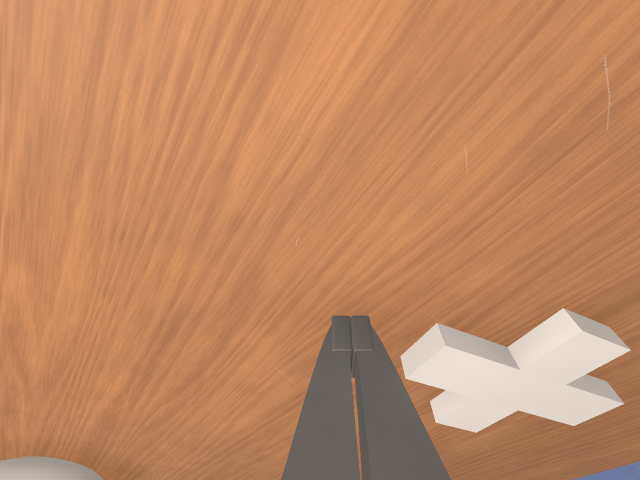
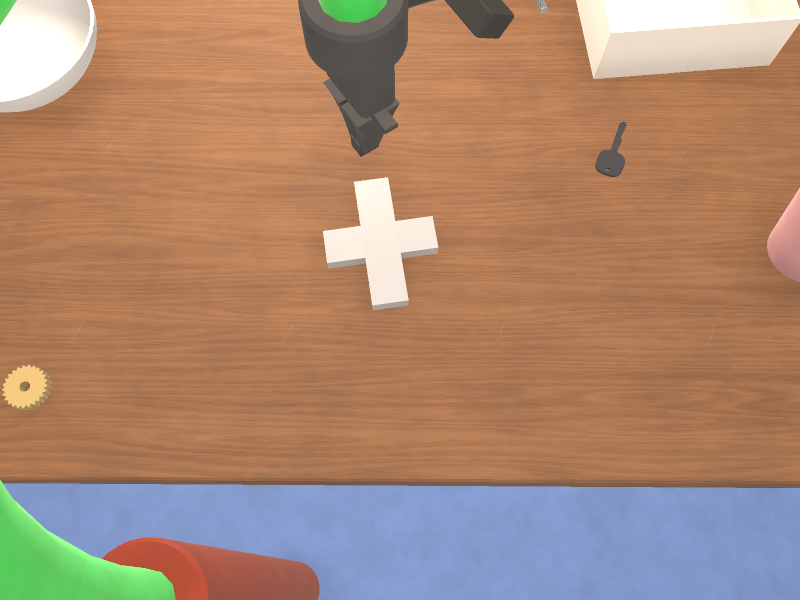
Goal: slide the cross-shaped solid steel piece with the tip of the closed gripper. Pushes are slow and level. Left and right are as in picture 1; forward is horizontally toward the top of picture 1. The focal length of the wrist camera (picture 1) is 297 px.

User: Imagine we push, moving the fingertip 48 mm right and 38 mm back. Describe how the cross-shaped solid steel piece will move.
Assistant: It slides, and turns counterclockwise by about 15° (seen from above).
